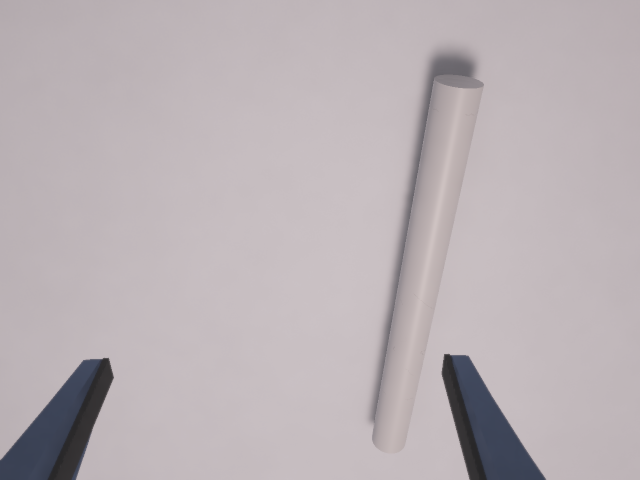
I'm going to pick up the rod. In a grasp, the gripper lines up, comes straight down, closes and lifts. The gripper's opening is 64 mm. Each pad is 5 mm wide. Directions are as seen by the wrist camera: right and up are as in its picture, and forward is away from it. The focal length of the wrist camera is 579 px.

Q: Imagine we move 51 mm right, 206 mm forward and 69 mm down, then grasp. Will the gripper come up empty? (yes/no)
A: no
